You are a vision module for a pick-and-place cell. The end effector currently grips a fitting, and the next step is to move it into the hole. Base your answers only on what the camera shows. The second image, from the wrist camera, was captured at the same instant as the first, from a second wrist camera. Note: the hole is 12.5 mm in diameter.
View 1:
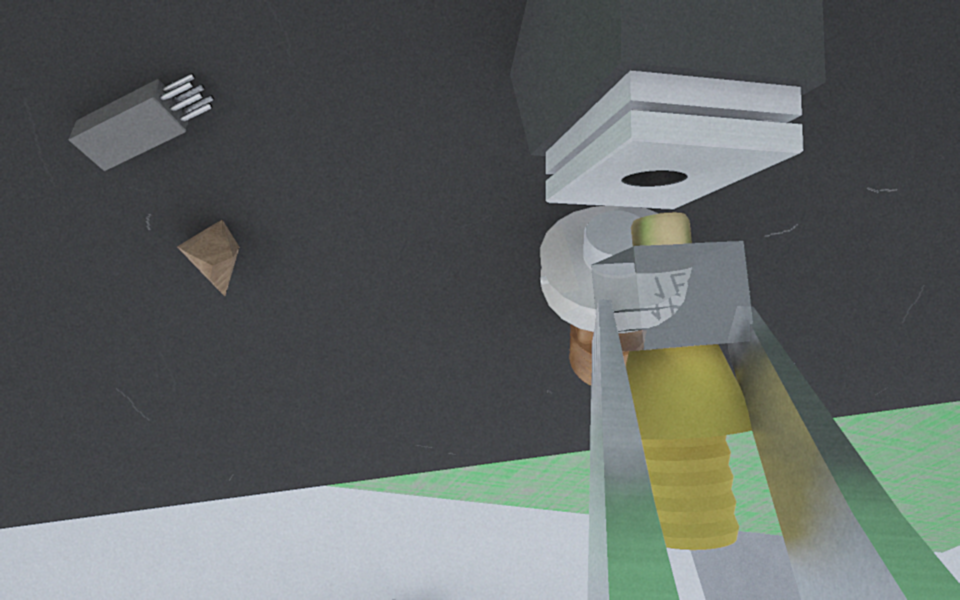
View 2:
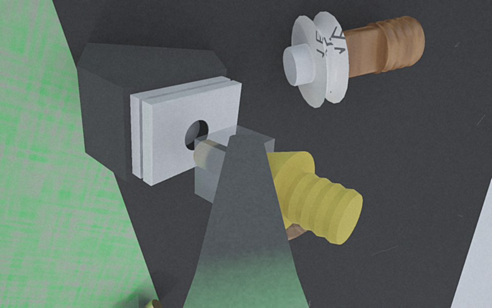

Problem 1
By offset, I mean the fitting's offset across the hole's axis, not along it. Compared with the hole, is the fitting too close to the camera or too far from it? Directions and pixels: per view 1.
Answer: Too close

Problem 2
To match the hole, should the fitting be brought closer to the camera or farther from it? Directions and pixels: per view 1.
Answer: Farther

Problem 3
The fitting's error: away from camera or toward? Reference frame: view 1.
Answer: Toward the camera.

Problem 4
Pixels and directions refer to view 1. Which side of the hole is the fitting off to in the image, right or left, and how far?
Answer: Right, 1 mm

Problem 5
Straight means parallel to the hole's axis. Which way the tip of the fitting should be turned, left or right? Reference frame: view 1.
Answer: It should be turned to the right.

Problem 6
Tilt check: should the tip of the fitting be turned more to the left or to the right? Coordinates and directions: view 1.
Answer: right
